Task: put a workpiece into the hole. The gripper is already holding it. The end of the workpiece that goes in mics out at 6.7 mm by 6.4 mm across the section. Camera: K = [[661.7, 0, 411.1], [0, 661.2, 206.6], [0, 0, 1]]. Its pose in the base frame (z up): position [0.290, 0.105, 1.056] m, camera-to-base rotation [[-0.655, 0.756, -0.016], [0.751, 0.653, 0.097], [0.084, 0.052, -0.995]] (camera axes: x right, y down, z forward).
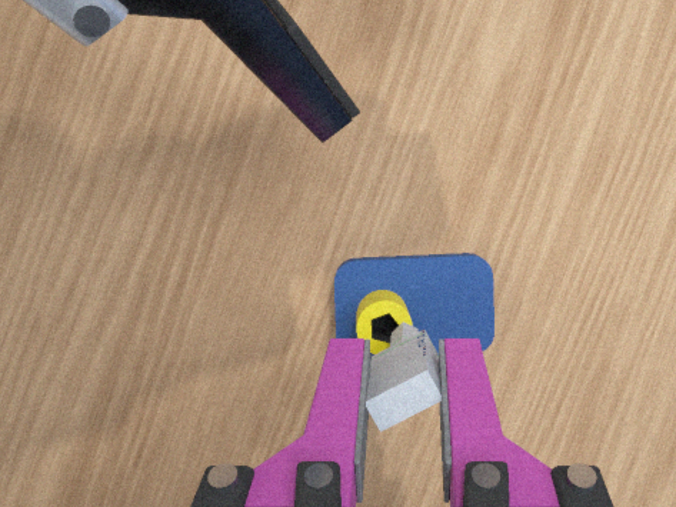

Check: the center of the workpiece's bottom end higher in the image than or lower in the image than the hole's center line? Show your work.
Tip at [405, 334], hole at [384, 328]
Gap along the axis ≈ 3.4 mm
Pushed straight in, it lands at [404, 331]
Its miss has a component of 3.6 px down in the image
Scale that way ≈ 3.93 px/mm
Offset = 3.6 / 3.93 = 0.9 mm
So: Lower
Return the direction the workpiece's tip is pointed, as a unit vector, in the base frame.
[-0.11, 0.02, -0.99]
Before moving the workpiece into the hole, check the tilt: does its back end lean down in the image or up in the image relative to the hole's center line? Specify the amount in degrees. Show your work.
Tip at [405, 334]
30 mm back along its center line: [404, 381]
If it were straight, that would be at [416, 371]
The difference has a component of 9.8 px down in the image
At about 4.89 px/mm, that's 9.8 / 4.89 = 2.0 mm
Its back end leans asin(2.0 / 30) = 4° that way, so its tip points up in the image
So: Down, 4°
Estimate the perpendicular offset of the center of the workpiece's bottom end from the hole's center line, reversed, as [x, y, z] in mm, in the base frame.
[2.6, -4.4, 0.0]
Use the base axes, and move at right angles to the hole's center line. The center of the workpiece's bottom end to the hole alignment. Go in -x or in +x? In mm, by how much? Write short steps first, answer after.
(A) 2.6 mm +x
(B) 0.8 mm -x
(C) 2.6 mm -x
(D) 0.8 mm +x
Move right ≈ -5.0 mm, along [-0.66, 0.75, 0.00]
Move down in the image ≈ -0.9 mm, along [0.75, 0.66, 0.00]
x: -5.0 × -0.66 + -0.9 × 0.75 = 2.6 mm
So: A
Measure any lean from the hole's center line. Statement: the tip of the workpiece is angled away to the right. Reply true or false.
true
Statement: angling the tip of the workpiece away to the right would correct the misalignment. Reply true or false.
false
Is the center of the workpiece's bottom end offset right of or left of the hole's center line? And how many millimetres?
Right, 5.0 mm
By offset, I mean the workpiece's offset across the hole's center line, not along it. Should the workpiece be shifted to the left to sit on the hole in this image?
Yes
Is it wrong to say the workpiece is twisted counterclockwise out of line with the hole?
No
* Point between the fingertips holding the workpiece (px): [404, 357]
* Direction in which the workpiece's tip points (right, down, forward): [0.00, -0.12, 0.99]
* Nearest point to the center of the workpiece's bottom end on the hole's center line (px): [385, 331]
